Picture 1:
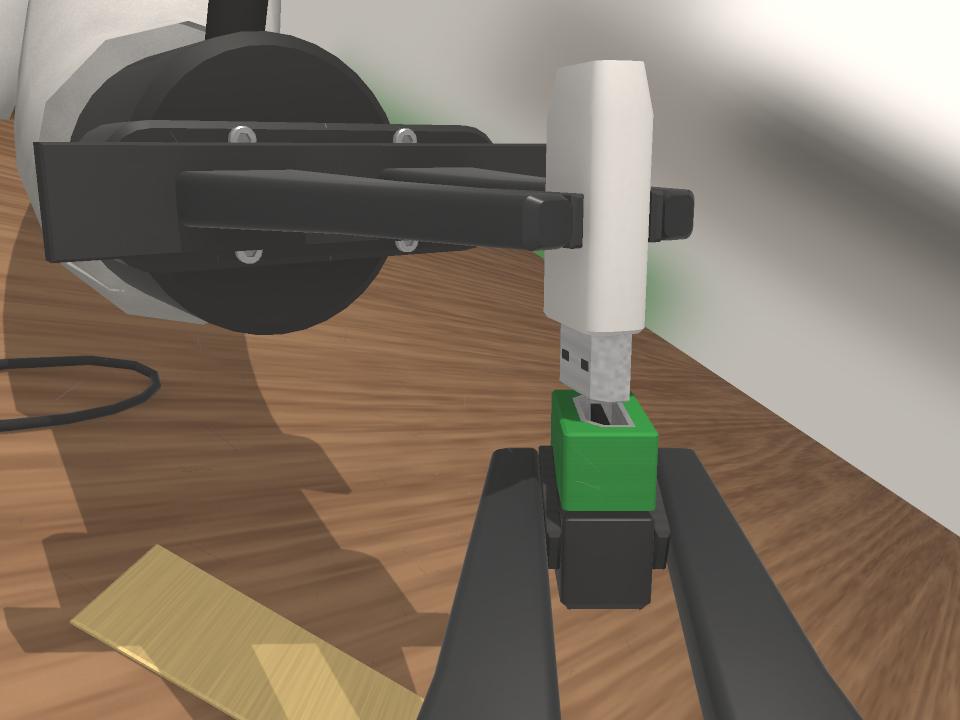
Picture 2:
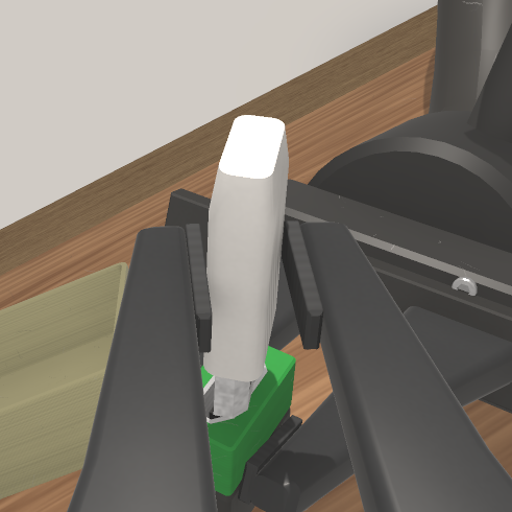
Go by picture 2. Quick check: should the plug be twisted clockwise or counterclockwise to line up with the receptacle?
clockwise

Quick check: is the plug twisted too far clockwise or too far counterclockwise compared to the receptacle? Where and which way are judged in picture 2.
counterclockwise

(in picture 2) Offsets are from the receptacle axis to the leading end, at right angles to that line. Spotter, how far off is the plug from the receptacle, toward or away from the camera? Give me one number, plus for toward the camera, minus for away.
+2 mm

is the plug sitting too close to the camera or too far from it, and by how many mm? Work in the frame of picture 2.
too close to the camera, 2 mm

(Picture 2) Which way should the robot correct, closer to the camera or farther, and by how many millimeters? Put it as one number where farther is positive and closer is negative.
+2 mm

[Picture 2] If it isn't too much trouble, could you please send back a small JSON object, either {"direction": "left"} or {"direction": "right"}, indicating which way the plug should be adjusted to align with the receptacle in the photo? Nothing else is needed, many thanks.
{"direction": "left"}

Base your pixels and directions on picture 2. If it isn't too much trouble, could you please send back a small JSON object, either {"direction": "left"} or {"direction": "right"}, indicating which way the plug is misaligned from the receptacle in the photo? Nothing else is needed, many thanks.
{"direction": "right"}
